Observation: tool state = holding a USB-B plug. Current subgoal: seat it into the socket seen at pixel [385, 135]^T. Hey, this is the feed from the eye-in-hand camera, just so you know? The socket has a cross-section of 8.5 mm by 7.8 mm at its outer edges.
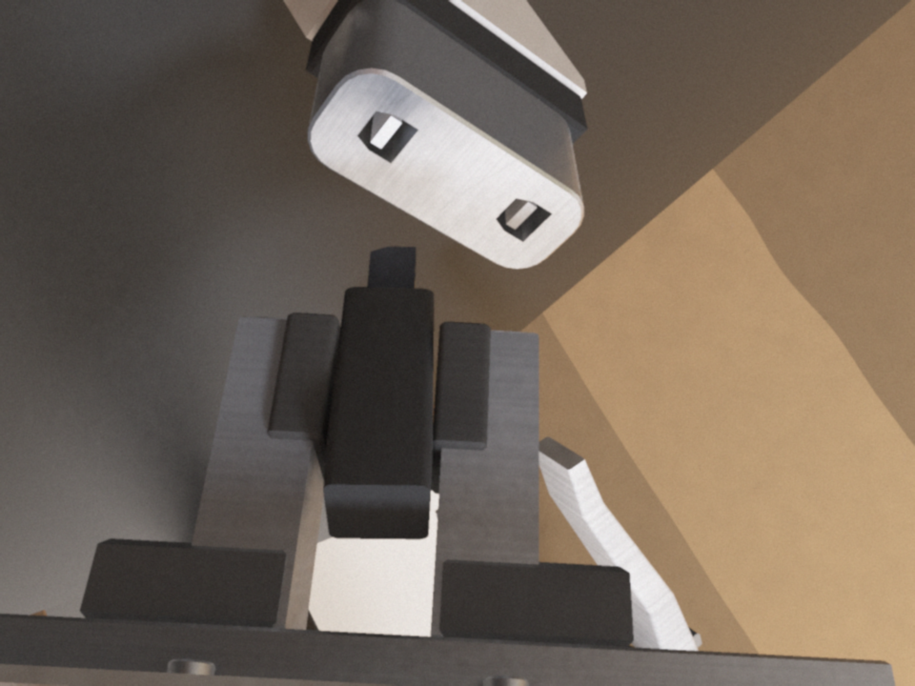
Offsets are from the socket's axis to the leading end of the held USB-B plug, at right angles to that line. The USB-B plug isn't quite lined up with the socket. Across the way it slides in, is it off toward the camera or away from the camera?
away
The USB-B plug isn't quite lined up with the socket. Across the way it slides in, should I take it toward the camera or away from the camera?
toward
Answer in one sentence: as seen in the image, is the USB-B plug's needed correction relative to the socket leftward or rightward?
Its needed correction is leftward.
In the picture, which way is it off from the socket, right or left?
right
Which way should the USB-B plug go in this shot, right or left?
It should go left.
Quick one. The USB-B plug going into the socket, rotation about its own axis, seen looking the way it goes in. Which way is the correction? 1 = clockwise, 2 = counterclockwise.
1
